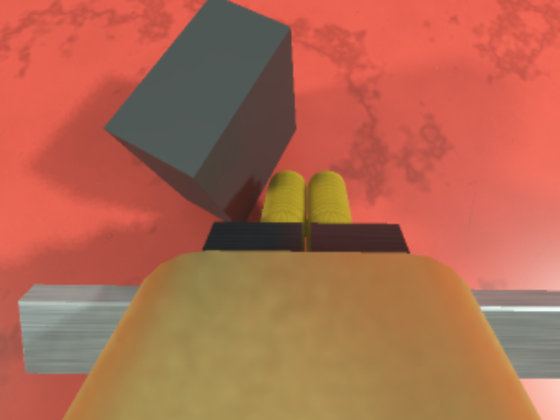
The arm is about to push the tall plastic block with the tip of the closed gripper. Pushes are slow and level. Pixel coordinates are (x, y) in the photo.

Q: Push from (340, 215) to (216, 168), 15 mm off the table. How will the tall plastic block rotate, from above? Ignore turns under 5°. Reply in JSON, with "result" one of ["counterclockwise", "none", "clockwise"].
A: {"result": "clockwise"}
